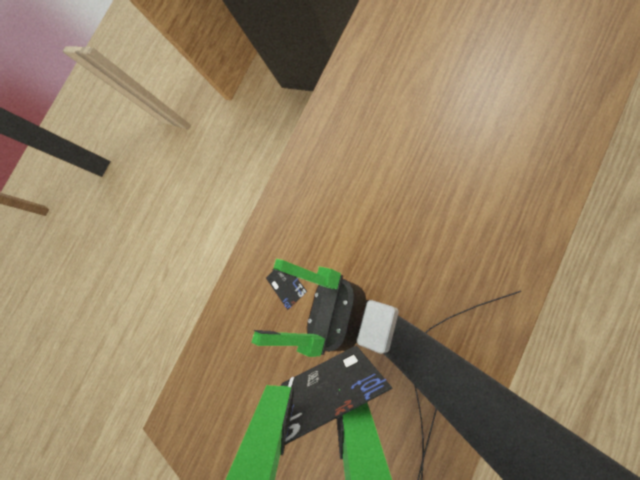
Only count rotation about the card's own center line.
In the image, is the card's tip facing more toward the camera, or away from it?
Away
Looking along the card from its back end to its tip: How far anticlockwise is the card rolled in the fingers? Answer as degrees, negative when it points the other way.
28
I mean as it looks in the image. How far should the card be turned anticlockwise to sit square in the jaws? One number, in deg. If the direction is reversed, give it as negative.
-28
